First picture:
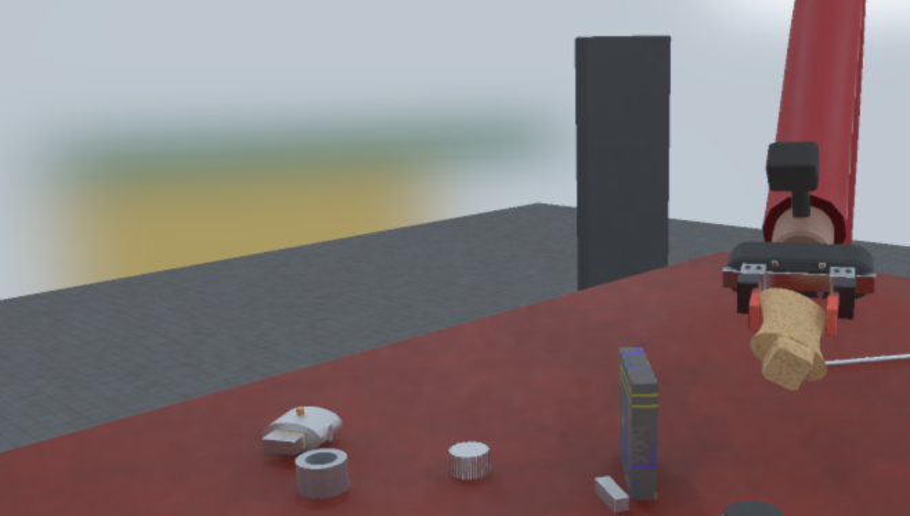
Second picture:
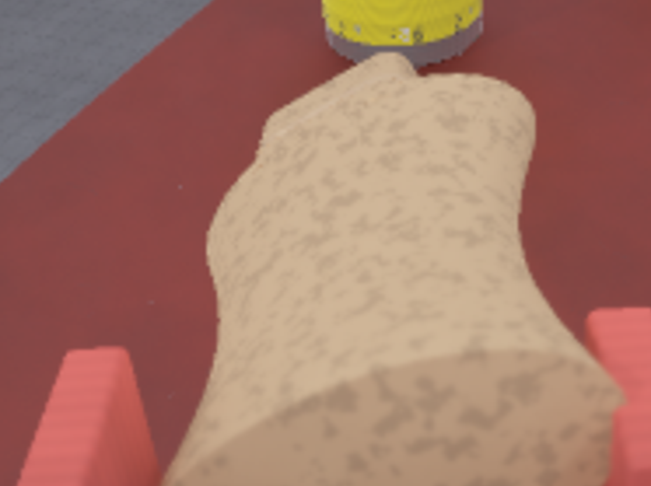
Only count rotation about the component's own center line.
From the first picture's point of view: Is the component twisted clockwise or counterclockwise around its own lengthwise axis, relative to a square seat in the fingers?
clockwise

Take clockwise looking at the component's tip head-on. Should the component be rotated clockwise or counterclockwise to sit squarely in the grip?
counterclockwise

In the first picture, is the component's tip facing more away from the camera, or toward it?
toward

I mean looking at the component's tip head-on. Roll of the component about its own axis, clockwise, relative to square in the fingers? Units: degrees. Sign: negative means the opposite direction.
26

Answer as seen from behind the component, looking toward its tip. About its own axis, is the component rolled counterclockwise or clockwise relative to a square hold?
counterclockwise

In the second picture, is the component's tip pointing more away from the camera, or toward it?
away
